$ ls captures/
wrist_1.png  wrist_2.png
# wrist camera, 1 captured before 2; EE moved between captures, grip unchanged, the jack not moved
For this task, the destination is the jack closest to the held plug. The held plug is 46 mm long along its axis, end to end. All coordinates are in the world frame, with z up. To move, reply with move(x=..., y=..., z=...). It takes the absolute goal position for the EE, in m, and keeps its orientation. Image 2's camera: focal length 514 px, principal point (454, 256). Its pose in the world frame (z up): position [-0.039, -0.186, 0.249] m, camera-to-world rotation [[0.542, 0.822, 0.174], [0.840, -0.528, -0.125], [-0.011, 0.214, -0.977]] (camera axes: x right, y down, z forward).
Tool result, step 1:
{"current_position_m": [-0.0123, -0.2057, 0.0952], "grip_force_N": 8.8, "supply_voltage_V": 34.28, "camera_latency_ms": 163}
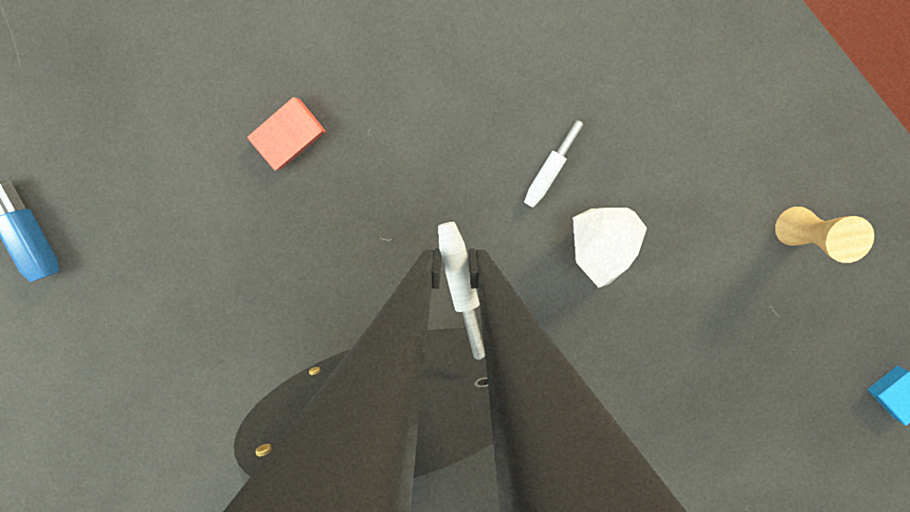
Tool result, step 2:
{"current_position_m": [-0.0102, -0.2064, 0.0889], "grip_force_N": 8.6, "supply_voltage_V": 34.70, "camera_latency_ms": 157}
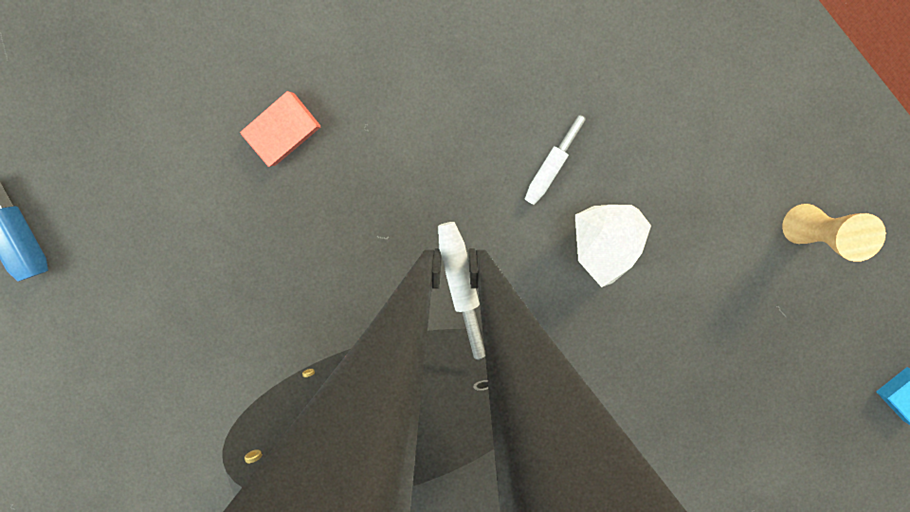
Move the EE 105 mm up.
move(x=-0.0102, y=-0.2064, z=0.1939)

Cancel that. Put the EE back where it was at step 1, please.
move(x=-0.0123, y=-0.2057, z=0.0952)
